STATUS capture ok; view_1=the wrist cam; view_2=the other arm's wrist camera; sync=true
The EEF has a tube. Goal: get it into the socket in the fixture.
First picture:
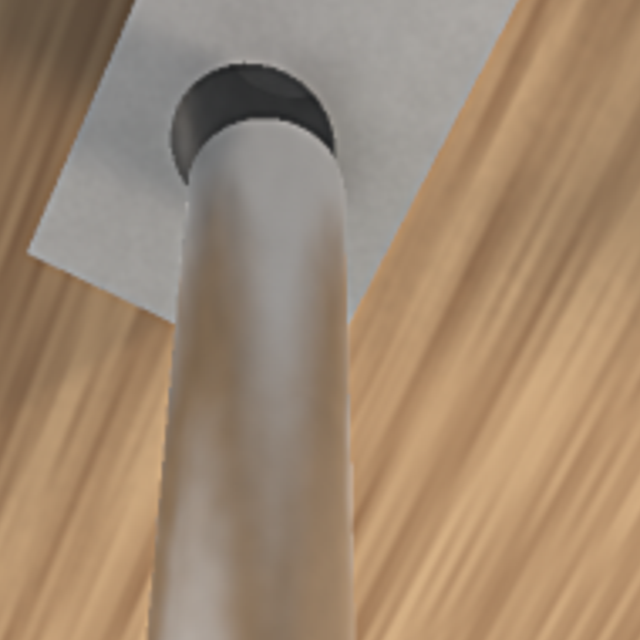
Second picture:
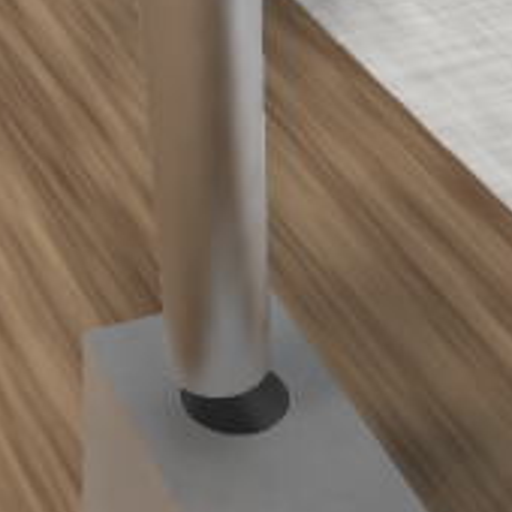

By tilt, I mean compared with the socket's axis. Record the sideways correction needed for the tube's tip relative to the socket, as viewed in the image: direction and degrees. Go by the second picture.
Left, 5°
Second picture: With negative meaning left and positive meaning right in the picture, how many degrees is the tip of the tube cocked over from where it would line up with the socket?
5°
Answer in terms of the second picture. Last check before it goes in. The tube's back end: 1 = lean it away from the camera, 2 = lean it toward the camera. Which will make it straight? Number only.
1
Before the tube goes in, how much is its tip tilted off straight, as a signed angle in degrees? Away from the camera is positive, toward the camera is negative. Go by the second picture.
+3°
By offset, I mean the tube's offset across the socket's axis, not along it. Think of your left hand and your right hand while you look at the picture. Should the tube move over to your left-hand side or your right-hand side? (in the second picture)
It should move over to the right-hand side.
